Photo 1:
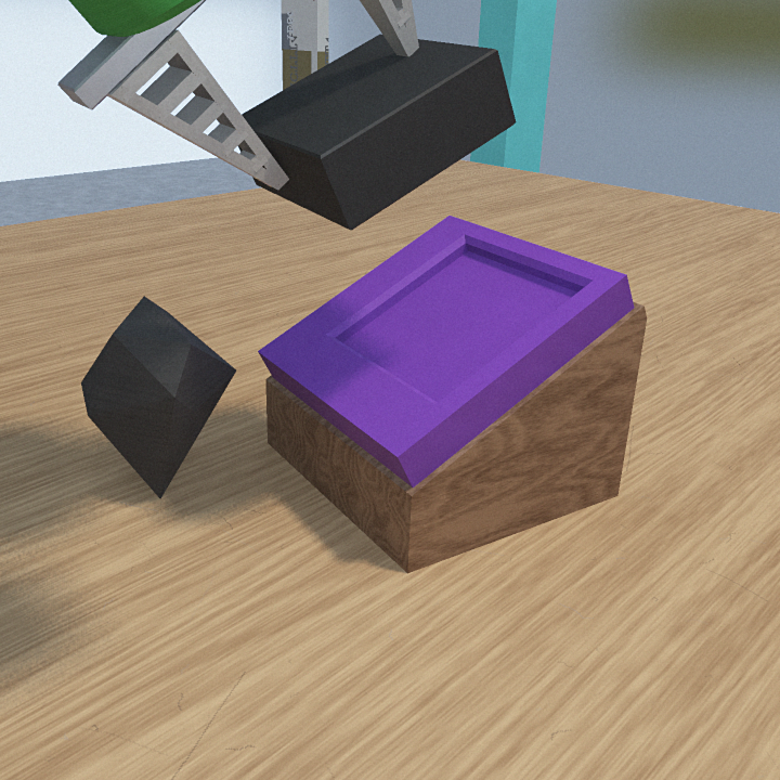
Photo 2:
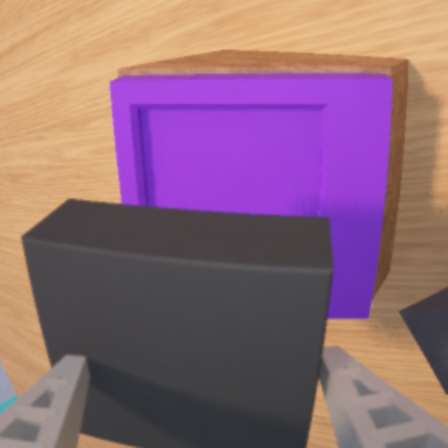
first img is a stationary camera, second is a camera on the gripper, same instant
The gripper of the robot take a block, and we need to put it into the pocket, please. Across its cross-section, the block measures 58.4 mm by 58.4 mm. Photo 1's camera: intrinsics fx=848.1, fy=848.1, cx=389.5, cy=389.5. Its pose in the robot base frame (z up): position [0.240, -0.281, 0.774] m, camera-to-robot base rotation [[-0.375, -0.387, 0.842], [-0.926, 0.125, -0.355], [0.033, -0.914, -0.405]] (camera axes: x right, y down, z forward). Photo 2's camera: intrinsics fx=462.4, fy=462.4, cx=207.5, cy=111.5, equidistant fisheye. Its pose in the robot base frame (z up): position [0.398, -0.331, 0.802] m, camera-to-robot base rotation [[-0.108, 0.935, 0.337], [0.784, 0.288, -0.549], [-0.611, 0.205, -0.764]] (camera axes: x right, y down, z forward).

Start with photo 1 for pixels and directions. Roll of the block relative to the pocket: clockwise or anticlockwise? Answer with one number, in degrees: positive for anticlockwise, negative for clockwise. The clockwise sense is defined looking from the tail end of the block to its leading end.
-1
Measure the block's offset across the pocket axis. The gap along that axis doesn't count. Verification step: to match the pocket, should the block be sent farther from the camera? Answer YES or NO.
NO
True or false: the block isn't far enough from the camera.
False
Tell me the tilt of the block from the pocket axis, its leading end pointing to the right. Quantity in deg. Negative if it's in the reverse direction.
-1
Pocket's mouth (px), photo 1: (451, 309)
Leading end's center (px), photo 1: (379, 157)
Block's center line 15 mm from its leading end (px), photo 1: (362, 110)
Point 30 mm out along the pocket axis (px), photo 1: (421, 232)
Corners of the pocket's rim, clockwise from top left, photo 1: (332, 333), (463, 238), (584, 282), (436, 397)
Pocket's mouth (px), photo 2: (228, 198)
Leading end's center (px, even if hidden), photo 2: (195, 317)
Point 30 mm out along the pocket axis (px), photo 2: (212, 241)
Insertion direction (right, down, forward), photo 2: [0.19, -0.23, 0.95]
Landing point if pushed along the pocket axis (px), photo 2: (230, 218)
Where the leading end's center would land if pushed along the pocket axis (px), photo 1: (437, 302)
